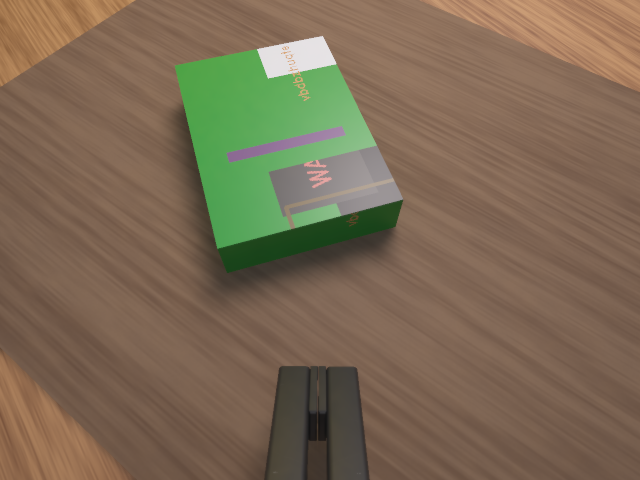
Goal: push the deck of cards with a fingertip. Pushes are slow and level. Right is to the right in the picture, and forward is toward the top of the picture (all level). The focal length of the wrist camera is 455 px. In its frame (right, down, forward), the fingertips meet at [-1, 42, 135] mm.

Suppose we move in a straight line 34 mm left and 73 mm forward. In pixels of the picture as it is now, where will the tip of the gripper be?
[228, 181]

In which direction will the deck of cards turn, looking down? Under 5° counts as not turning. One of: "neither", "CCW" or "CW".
CW
